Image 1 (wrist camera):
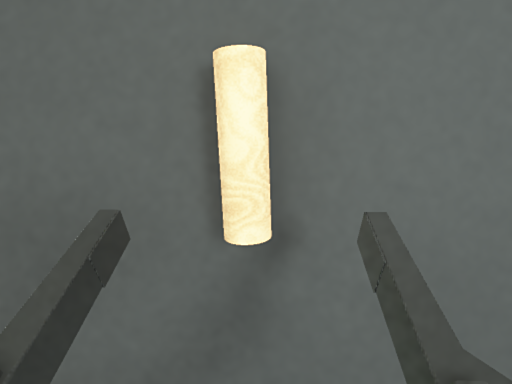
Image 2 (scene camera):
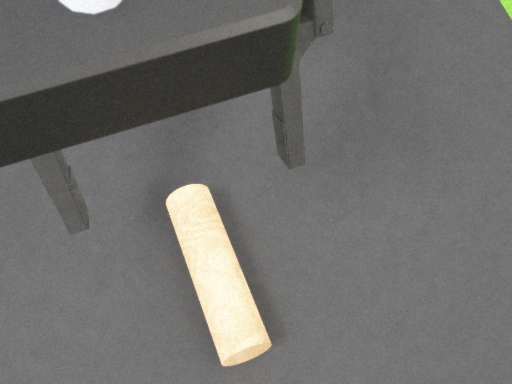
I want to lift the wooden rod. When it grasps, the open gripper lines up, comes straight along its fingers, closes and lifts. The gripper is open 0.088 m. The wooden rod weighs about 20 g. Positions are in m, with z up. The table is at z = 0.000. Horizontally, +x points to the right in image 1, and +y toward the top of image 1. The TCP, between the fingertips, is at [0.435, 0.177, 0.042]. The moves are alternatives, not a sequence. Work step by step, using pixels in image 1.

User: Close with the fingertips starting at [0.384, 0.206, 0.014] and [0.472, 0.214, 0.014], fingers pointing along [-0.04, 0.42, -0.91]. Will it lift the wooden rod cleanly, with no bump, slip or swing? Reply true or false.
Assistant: Open fingertips: [136, 144] and [330, 126]
Their height above the table: 0.014 m
Way in: clear.
The fingers overlap it by 0.013 m from their tips.
Width at the pads: 0.022 m
Once gripped, the pads press on it head-on.
Weight: about 20 g
Center of mass: [243, 149]
The pads can hold that.
Answer: true

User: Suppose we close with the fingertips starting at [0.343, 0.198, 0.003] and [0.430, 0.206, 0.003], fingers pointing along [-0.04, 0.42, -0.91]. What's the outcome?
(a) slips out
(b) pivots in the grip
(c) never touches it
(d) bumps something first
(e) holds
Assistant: Open fingertips: [64, 160] and [238, 144]
Their height above the table: 0.003 m
Way in: a finger hits the wooden rod at [243, 184].
Answer: d

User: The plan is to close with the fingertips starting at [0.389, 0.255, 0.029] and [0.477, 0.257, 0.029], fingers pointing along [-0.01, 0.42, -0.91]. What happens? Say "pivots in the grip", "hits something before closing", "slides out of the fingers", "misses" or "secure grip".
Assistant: Open fingertips: [121, 15] and [358, 5]
Their height above the table: 0.029 m
Way in: clear.
Between the pads: nothing. They close 0.007 m to the side of it.
Answer: misses

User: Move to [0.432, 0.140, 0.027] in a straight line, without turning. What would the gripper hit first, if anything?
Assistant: Path of the gripper's tip: [241, 226] to [239, 295]
Height above the table: 0.042 m to 0.027 m
Nothing is in the way.
Answer: Nothing

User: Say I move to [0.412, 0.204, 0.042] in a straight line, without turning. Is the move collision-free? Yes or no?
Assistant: Path of the gripper's tip: [241, 226] to [177, 154]
Height above the table: 0.042 m to 0.042 m
Nothing is in the way.
Answer: Yes
